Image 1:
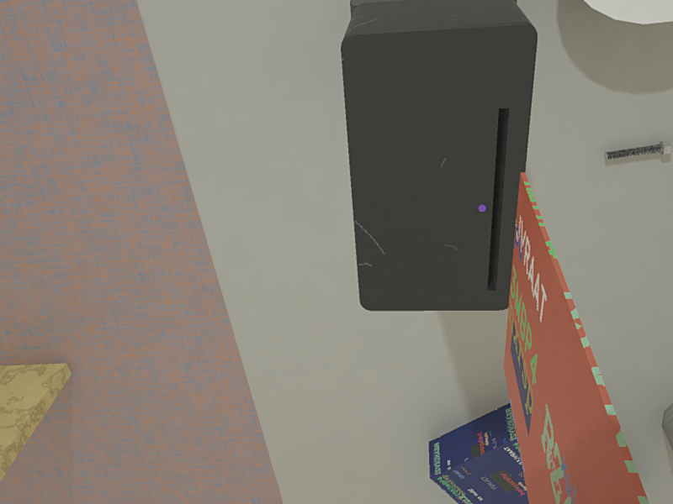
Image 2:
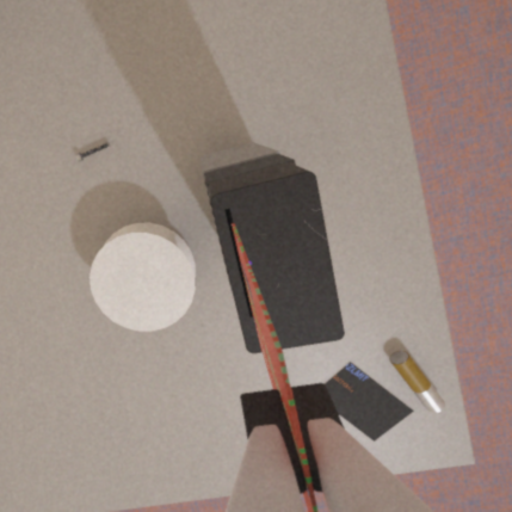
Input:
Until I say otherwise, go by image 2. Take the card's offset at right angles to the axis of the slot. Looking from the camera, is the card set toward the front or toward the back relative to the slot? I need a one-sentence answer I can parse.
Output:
It is set toward the front.
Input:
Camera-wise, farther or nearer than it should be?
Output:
Nearer
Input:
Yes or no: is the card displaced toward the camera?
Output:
Yes
